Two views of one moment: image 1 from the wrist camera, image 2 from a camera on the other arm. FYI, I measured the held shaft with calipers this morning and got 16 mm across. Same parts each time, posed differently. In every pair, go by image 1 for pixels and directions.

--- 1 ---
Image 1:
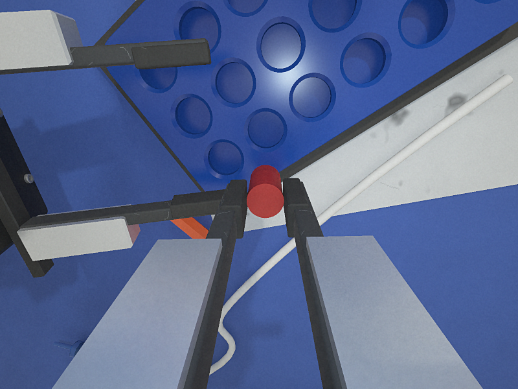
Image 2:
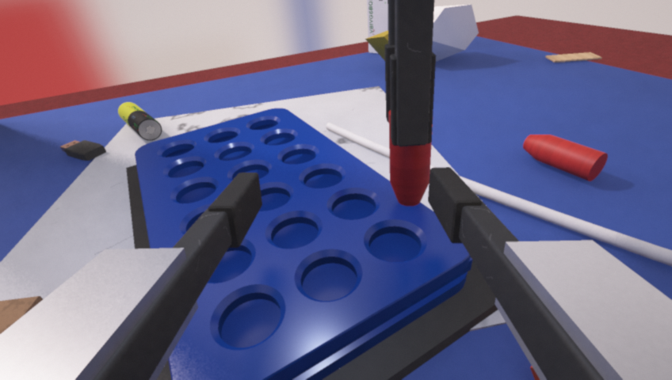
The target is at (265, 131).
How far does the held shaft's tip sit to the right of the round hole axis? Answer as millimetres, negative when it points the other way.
0.3
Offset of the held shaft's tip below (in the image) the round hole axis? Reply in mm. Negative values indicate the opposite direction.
23.8
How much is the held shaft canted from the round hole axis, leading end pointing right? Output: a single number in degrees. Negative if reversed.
-4
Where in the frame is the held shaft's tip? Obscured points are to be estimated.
(265, 173)
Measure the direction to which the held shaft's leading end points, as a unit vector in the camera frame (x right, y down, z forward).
[0.03, -0.38, 0.93]

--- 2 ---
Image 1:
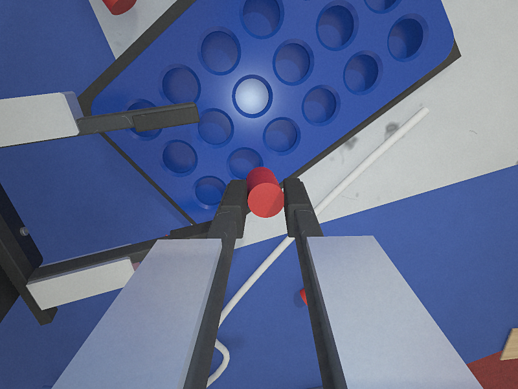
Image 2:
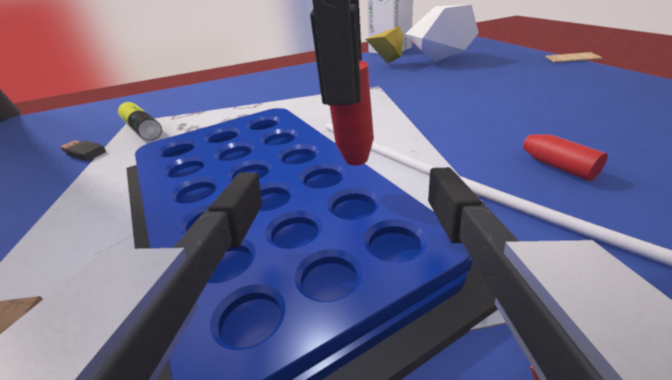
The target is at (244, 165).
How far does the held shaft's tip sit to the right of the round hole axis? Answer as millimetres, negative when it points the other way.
7.4
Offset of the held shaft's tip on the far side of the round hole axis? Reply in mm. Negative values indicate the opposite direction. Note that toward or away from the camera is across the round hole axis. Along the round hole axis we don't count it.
3.0
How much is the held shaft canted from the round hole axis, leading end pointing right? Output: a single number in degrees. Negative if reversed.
0
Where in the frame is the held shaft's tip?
(259, 176)
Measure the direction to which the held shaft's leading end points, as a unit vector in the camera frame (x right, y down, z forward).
[-0.08, -0.33, 0.94]
